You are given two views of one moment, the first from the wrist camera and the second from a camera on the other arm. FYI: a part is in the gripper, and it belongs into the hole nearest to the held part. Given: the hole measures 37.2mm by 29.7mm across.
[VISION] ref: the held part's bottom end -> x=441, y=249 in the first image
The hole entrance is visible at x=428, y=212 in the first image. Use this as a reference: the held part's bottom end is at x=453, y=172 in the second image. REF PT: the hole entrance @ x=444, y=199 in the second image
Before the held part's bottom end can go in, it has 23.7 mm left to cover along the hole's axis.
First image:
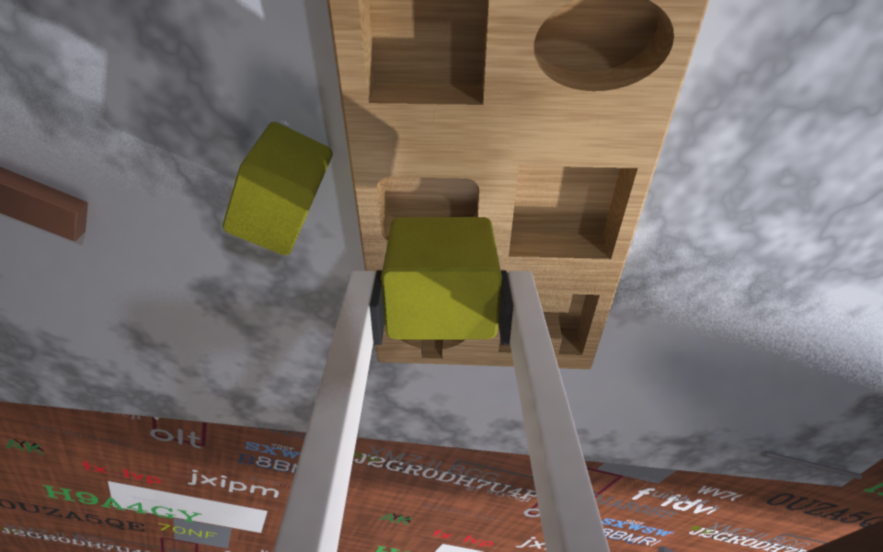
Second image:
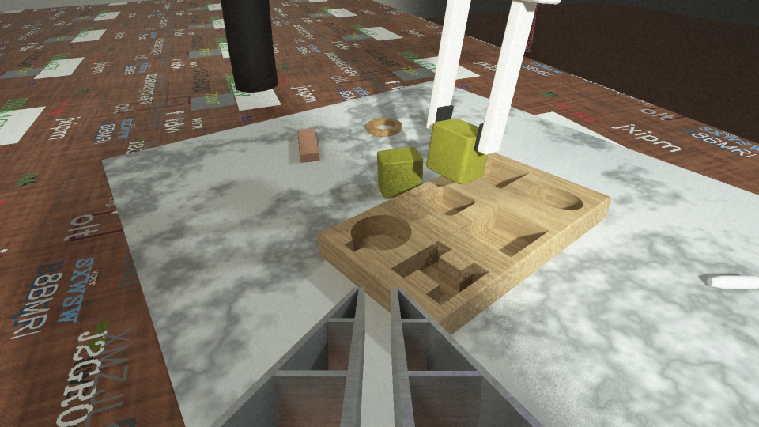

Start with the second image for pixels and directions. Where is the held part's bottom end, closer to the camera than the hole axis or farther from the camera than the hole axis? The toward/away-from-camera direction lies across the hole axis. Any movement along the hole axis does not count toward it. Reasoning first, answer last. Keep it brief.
The second image: leading end at x=453, y=172, hole at x=444, y=199
The first image: leading end at x=441, y=249, hole at x=428, y=212
Let g be the gap along the axis, d the offset away from the second image's camera, and s the offset to the right in the second image
s ≈ 5.4 mm
In the second image it looks 18.8 mm out along the axis: 0.86 g + 0.52 d = 18.8
In the first image it looks 11.9 mm out along the axis: 0.57 g - 0.56 d - 0.6 s = 11.9
Solving: g = 23.7 mm, d = -3.0 mm
Answer: closer
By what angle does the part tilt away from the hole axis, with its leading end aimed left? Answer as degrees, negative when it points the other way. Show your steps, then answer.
Leading end at x=453, y=172
30 mm back along its center line: x=462, y=130
If it were straight, that would be at x=456, y=130
The difference has a component of 6.0 px right
At about 1.56 px/mm, that's 6.0 / 1.56 = 3.8 mm
Its rear end leans asin(3.8 / 30) = 7° that way, so its leading end points left
Answer: +7
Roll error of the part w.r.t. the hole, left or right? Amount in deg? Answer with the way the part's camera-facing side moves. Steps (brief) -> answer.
Across its leading end, its midline runs from x=437, y=163 to x=471, y=181
Matched to the hole, that would run from x=437, y=163 to x=471, y=181
So it's rolled about 0°
Answer: 0 degrees
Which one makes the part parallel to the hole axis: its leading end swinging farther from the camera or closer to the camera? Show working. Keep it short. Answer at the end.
If it were straight, the part would be seen about 62° from end-on
It's seen about 67° from end-on
Its rear end leans 67 - 62 = 5° farther from the camera, so its leading end points closer to the camera
Answer: farther
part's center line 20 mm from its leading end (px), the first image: x=441, y=283
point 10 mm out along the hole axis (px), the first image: x=426, y=228
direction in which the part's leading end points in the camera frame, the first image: [0.00, -0.55, 0.83]
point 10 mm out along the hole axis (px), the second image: x=445, y=187
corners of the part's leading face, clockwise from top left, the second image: x=425, y=166, x=448, y=160, x=482, y=177, x=459, y=184
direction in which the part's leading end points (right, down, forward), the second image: [-0.11, 0.86, 0.49]
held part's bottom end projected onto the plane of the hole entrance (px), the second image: x=451, y=201
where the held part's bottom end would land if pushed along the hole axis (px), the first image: x=444, y=209
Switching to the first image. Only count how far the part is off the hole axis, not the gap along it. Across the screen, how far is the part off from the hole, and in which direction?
5.8 mm to the right
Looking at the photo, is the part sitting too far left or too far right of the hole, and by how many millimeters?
Too far right, 5.8 mm
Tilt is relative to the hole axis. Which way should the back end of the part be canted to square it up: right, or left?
It should be canted left.
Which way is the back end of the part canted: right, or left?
It's canted right.
